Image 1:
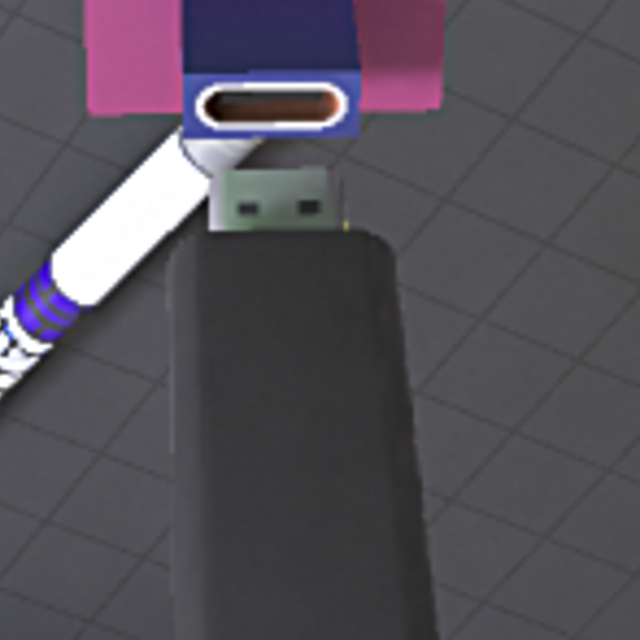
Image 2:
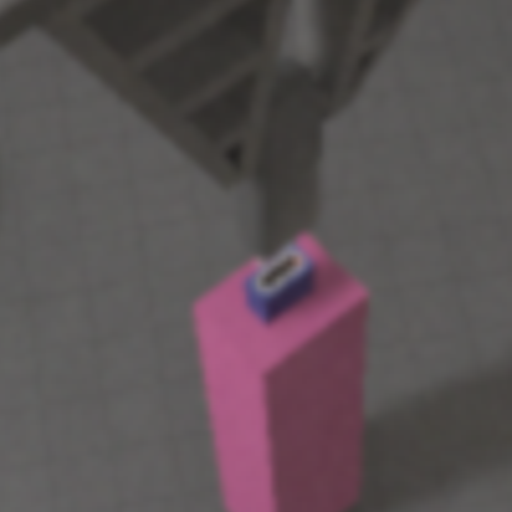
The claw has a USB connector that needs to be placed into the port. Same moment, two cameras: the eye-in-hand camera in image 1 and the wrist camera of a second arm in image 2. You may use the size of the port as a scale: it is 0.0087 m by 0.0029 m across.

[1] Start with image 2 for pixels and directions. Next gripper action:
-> It's lined up and straight, so push it straight in.
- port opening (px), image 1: (271, 105)
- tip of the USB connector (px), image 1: (275, 180)
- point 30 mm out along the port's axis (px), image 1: (296, 504)
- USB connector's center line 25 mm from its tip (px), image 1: (298, 543)
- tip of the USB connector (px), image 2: (277, 250)
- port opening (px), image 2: (279, 271)
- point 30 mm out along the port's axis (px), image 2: (274, 170)
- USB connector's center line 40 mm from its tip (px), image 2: (278, 111)
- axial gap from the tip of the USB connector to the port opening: 7 mm
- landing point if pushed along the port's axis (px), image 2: (278, 271)
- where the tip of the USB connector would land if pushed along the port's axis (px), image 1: (270, 103)
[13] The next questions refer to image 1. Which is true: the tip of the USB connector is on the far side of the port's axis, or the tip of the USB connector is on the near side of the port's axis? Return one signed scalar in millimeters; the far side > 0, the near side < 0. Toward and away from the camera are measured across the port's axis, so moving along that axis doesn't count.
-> 0
